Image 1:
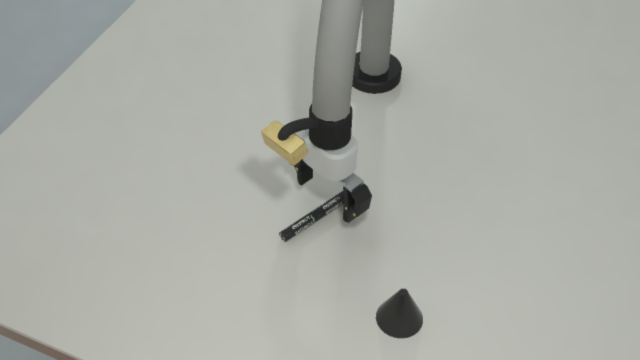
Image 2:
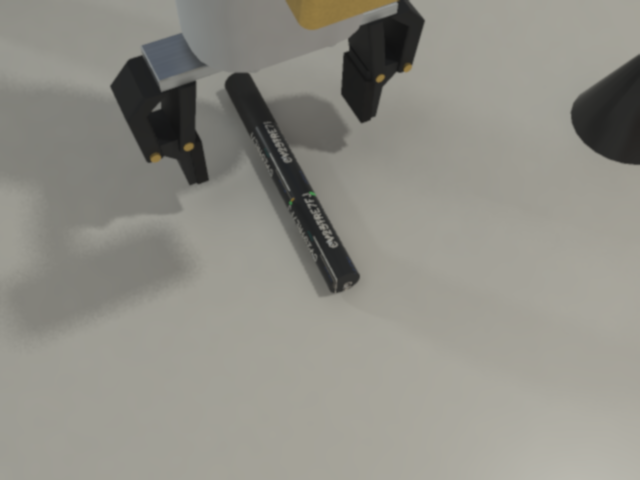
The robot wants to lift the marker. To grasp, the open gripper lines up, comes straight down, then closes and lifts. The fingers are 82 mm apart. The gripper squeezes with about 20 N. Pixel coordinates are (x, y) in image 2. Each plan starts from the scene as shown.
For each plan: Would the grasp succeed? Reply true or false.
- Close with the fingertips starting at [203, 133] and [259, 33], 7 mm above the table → false
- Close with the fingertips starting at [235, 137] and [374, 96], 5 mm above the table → true
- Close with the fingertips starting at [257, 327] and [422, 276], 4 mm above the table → true
